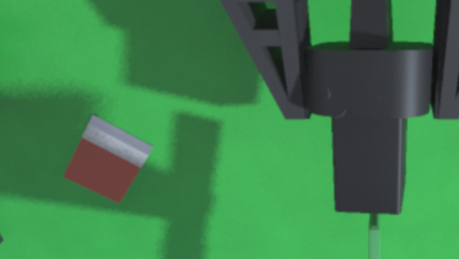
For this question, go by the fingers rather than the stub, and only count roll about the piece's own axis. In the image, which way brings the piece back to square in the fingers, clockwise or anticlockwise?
anticlockwise
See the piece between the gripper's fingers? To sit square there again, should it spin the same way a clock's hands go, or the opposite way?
It should spin the opposite way to a clock's hands, by 6°.
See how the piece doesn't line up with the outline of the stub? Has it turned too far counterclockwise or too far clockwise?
clockwise
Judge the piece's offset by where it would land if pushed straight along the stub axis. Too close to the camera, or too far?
Too close.
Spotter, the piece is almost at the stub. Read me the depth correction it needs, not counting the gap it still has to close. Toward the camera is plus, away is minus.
-2.0 mm
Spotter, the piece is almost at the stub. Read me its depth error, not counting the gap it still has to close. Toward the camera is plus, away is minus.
+2.0 mm
